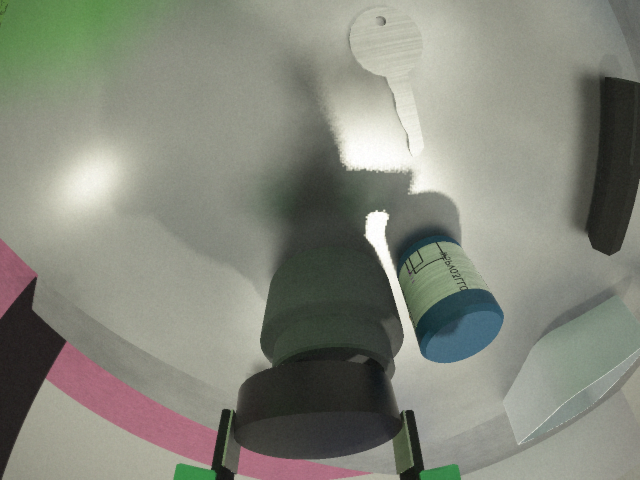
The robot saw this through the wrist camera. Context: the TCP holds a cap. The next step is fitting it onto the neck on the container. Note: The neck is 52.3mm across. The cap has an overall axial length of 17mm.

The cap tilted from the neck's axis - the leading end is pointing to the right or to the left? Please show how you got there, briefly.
Leading end at (315, 400)
10 mm back along its center line: (317, 423)
If it were straight, that would be at (315, 423)
The difference has a component of 1.9 px to the right
At about 2.82 px/mm, that's 1.9 / 2.82 = 0.7 mm
Its rear end leans asin(0.7 / 10) = 4° that way, so its leading end points to the left
=> Left

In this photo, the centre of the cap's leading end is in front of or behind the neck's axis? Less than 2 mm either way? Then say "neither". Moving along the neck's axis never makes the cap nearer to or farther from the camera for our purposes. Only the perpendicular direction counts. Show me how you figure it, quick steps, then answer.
Leading end at (315, 400), neck at (333, 380)
Gap along the axis ≈ 12.2 mm
Pushed straight on, it lands at (315, 373)
Its miss has a component of 7.3 px toward the viewer
Scale that way ≈ 1.13 px/mm
Offset = 7.3 / 1.13 = 6.5 mm
=> In front

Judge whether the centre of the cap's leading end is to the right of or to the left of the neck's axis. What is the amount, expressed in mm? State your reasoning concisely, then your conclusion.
Leading end at (315, 400), neck at (333, 380)
Gap along the axis ≈ 12.2 mm
Pushed straight on, it lands at (315, 373)
Its miss has a component of 17.6 px to the left
Scale that way ≈ 2.45 px/mm
Offset = 17.6 / 2.45 = 7.2 mm
=> Left, 7.2 mm

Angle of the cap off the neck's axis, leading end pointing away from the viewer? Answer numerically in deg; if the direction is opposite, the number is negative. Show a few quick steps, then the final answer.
If it were straight, the cap would be seen about 66° from end-on
It's seen about 65° from end-on
Its rear end leans 66 - 65 = 1° toward the viewer, so its leading end points away from the viewer
=> 1
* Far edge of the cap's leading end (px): (318, 424)
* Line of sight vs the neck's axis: 62°
